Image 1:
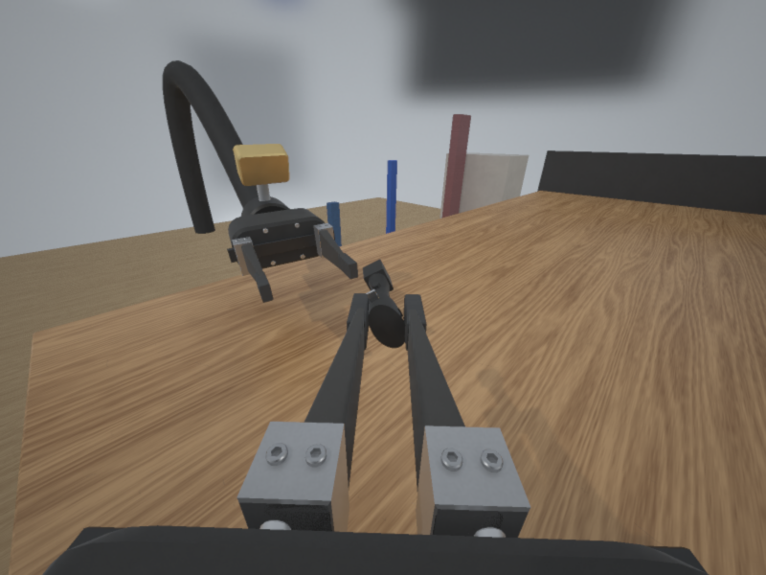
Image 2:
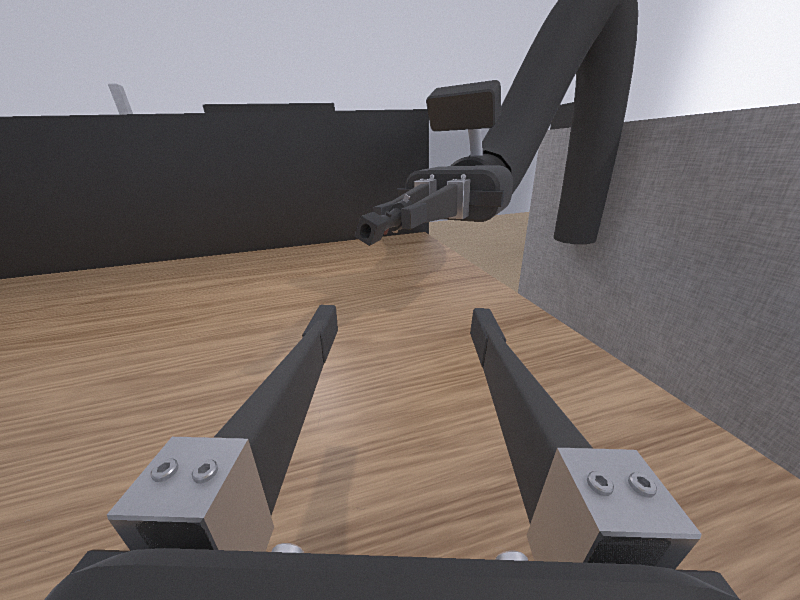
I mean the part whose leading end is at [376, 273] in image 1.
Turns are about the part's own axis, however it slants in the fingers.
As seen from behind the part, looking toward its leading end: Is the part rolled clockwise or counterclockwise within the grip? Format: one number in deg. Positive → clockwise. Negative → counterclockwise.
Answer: -26.3
